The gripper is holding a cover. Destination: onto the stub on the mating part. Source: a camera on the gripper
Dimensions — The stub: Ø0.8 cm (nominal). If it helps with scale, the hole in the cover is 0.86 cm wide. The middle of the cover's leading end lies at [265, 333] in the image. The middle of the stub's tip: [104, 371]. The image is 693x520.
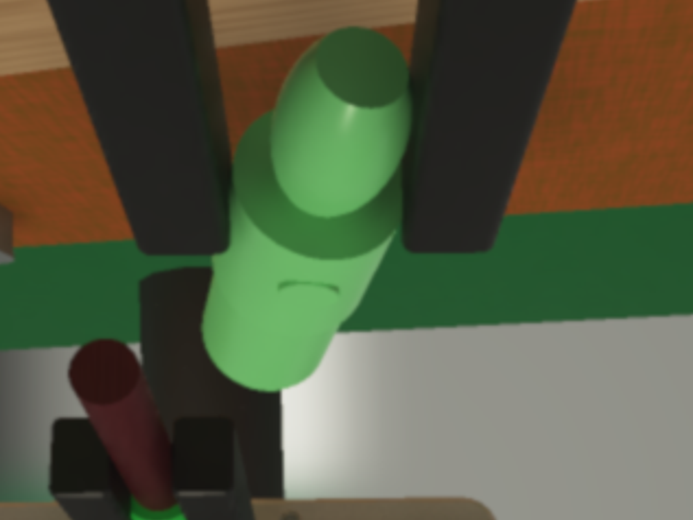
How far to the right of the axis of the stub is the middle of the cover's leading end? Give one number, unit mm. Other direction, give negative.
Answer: 18.2
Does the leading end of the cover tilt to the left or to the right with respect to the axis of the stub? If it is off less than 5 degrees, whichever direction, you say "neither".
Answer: Left
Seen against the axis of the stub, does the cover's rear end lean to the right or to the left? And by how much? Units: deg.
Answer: Right, 12 degrees
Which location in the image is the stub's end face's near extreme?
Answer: [112, 403]
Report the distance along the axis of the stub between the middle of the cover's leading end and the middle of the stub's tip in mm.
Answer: 1.6 mm
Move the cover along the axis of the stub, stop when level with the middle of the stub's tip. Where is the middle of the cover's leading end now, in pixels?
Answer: [265, 339]
